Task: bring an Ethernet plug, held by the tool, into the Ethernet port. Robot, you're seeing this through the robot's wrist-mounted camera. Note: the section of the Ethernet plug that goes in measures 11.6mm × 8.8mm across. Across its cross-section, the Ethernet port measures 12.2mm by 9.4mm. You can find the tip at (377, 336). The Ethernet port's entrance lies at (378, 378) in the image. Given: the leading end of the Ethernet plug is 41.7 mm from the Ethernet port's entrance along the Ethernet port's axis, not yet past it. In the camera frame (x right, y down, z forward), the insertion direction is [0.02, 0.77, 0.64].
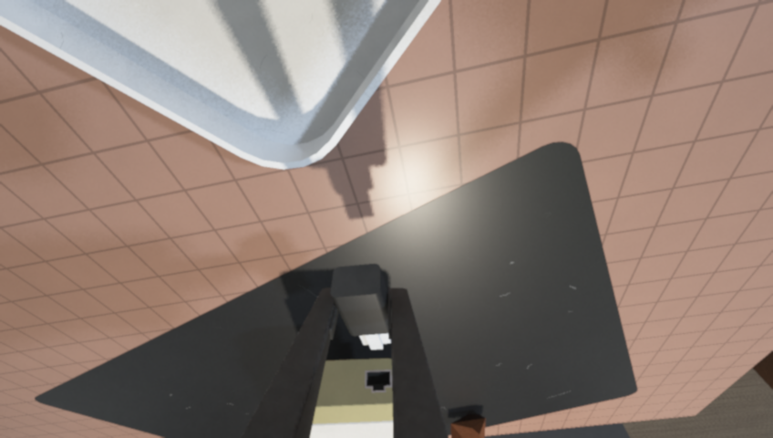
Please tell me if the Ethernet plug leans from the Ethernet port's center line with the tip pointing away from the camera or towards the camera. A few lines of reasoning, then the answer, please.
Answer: Tip at (377, 336)
30 mm back along its center line: (364, 301)
If it were straight, that would be at (373, 293)
The difference has a component of 5.9 px towards the camera
At about 2.25 px/mm, that's 5.9 / 2.25 = 2.6 mm
Its rear end leans asin(2.6 / 30) = 5° that way, so its tip points away from the camera
Answer: away

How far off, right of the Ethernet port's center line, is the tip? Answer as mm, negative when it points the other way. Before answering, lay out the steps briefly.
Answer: Tip at (377, 336), Ethernet port at (378, 378)
Gap along the axis ≈ 41.7 mm
Pushed straight in, it lands at (380, 379)
Its miss has a component of 2.4 px right
Scale that way ≈ 1.93 px/mm
Offset = 2.4 / 1.93 = 1.2 mm
Answer: +1.2
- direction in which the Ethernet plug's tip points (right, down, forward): [0.14, 0.69, 0.71]
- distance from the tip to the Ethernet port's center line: 1.3 mm
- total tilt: 9°
